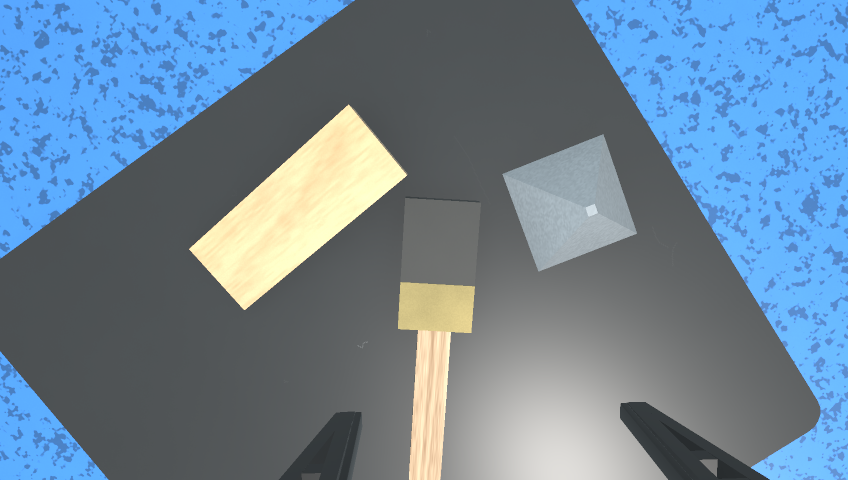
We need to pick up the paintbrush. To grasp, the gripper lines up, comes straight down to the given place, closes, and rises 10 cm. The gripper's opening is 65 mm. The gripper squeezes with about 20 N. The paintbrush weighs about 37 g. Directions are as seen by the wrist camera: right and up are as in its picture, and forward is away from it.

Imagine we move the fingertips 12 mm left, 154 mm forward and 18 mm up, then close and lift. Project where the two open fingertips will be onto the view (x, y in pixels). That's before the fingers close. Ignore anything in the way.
[371, 291] and [493, 287]

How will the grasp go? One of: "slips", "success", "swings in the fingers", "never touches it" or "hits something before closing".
never touches it
